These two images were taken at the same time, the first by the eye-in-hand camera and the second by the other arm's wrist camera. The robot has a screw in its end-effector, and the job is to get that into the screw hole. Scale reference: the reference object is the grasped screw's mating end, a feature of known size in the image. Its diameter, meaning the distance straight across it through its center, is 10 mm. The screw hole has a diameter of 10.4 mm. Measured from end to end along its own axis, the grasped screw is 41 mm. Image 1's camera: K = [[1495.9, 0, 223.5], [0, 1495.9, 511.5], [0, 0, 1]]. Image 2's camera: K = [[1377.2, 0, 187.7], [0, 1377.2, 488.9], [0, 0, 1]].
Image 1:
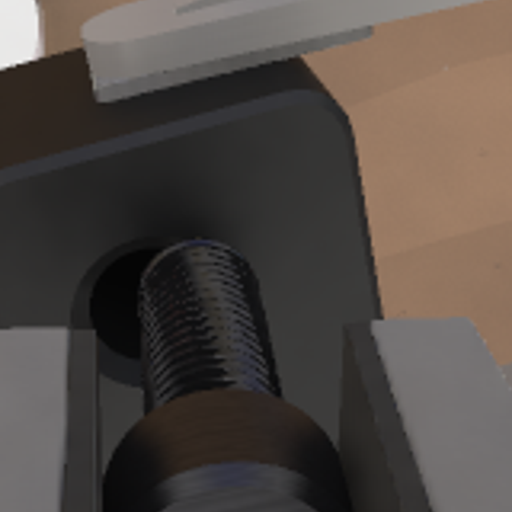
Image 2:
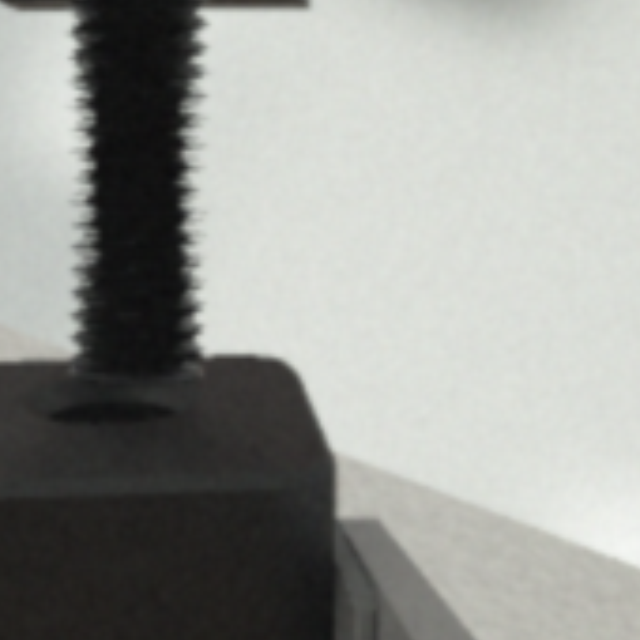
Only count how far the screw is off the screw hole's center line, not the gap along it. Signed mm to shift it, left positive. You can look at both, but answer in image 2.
2 mm

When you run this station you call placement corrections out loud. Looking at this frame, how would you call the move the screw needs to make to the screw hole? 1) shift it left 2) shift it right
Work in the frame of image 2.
1

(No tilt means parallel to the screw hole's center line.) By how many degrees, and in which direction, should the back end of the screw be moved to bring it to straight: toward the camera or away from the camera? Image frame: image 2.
7°, toward the camera

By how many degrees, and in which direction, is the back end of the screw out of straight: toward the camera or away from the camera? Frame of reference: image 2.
7°, away from the camera

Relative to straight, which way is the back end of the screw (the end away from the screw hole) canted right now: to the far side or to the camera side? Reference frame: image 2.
Far side

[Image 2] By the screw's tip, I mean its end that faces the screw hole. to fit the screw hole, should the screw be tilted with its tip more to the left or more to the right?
right

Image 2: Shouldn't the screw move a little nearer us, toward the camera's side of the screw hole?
No

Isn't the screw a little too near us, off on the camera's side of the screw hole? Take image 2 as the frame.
Yes

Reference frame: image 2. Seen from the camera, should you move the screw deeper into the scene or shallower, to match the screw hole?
Deeper
